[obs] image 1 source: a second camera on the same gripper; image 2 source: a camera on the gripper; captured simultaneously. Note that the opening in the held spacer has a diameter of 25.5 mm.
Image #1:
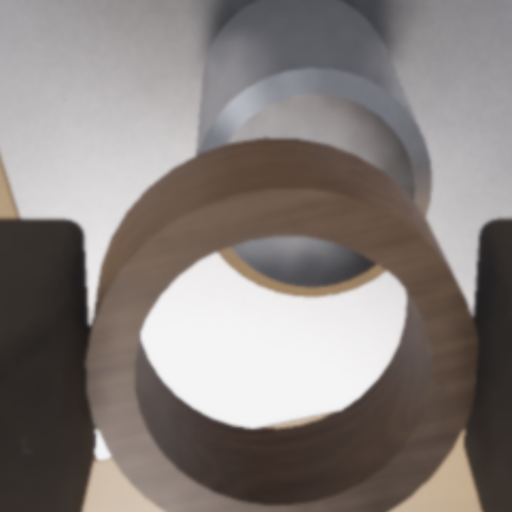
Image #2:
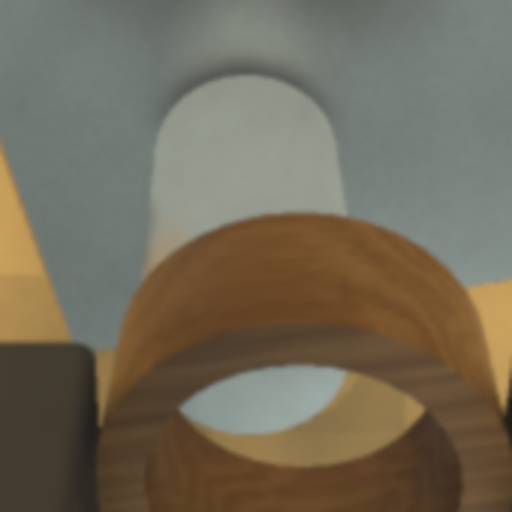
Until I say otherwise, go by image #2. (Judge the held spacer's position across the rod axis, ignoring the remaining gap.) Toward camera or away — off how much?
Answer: 7.8 mm toward the camera.
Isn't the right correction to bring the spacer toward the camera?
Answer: No
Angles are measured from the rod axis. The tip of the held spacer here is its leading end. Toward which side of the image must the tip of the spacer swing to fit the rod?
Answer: Left
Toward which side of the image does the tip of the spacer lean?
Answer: Right
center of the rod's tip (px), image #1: (314, 193)
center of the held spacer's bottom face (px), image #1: (272, 309)
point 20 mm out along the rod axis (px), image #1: (325, 267)
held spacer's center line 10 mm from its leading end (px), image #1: (279, 352)
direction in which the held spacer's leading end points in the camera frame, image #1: [-0.06, -0.44, 0.90]
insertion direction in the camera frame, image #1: [-0.01, -0.44, 0.90]
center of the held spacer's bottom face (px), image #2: (300, 364)
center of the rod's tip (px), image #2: (250, 360)
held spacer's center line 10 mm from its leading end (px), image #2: (301, 443)
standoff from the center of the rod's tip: 1.00 cm
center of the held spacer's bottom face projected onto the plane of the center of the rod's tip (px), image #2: (295, 297)
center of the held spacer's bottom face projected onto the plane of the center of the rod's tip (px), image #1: (270, 270)
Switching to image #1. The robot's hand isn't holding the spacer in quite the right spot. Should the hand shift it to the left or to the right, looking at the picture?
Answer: It should shift it to the right.
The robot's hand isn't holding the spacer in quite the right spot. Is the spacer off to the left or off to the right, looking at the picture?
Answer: It's off to the left.
